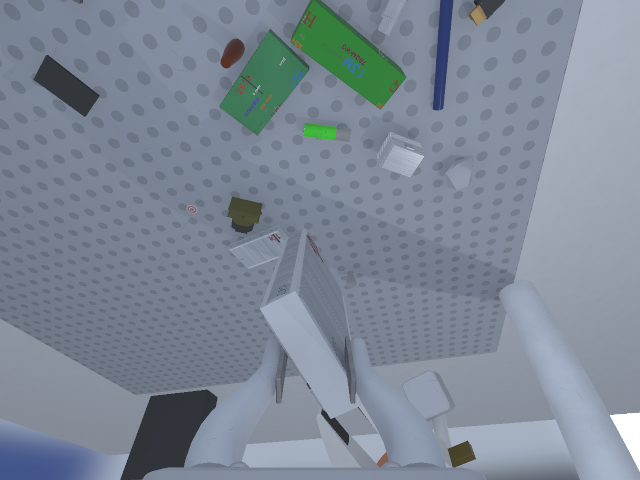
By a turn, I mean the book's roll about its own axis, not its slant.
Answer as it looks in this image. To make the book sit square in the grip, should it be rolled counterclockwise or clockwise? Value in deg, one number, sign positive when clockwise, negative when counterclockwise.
29

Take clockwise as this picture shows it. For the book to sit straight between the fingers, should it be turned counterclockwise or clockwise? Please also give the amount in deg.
29 degrees clockwise

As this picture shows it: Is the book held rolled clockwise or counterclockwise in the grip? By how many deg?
29 degrees counterclockwise

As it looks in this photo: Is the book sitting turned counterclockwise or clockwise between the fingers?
Counterclockwise
